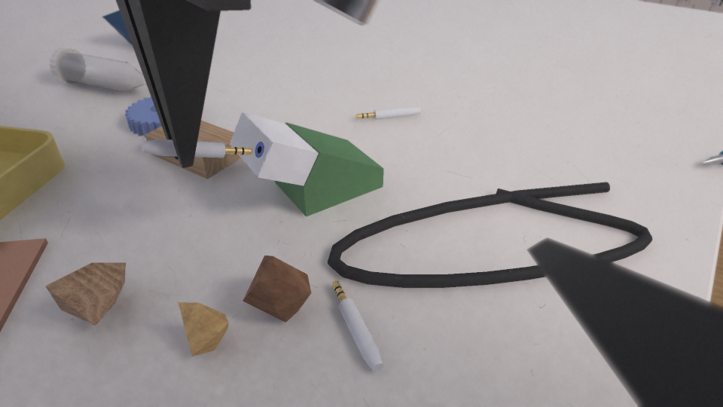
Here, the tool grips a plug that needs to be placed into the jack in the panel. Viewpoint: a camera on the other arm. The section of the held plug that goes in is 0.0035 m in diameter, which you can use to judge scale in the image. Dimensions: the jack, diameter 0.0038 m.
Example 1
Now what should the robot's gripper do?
Swing the plug's tail end 10° toward the top of the picture and 7° nearer to the camera, pivoting on its leading end. Move the plug 2 mm toward the top of the picture and 3 mm further from the camera. Then push it straight in.
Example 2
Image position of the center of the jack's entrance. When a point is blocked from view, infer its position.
(259, 149)
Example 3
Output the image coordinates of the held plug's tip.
(251, 151)
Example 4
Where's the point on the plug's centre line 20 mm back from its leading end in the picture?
(209, 149)
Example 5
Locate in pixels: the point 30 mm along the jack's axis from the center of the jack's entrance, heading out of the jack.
(202, 136)
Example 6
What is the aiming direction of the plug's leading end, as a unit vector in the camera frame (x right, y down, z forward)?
[0.82, -0.02, 0.57]
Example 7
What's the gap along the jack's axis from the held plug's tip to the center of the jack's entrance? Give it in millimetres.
6 mm
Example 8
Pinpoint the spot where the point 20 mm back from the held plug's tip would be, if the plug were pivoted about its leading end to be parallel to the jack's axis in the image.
(212, 142)
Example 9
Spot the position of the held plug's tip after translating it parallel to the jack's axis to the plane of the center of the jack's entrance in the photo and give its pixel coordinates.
(261, 153)
